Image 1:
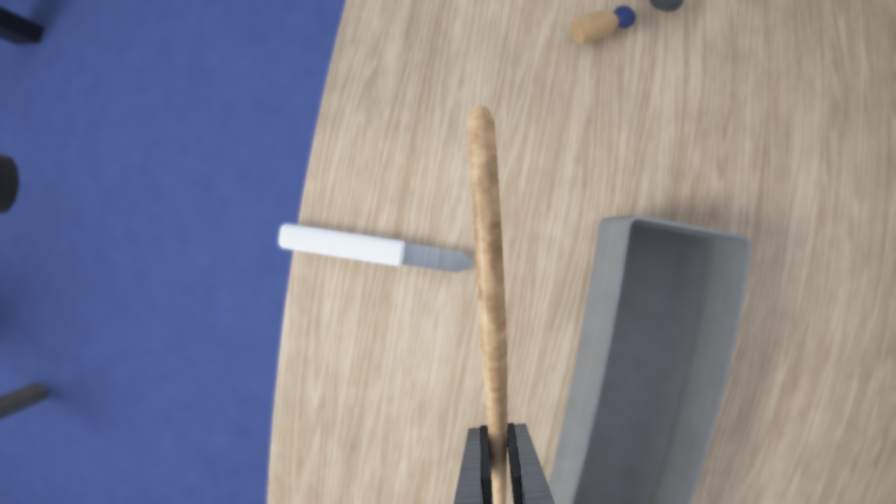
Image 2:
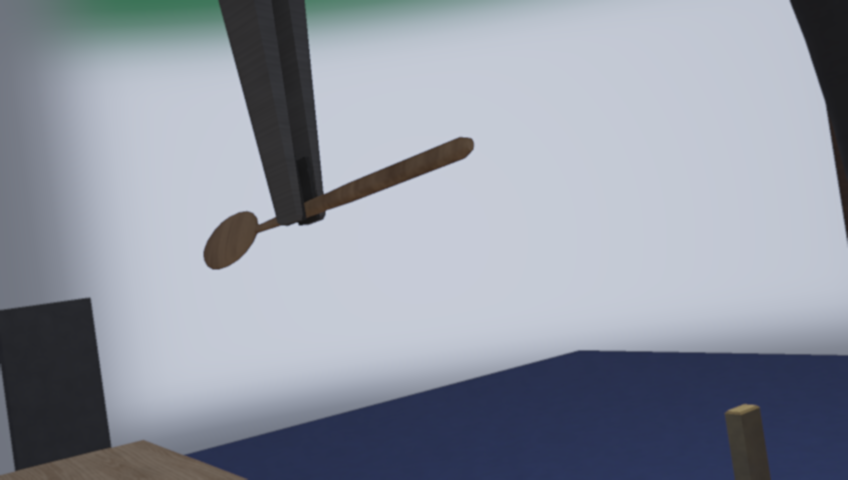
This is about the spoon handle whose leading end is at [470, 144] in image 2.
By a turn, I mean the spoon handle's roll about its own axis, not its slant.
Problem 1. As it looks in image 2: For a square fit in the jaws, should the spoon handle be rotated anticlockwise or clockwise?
Anticlockwise
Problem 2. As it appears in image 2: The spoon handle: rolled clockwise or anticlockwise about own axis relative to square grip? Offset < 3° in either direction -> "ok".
Clockwise
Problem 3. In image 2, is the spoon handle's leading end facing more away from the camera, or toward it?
Toward
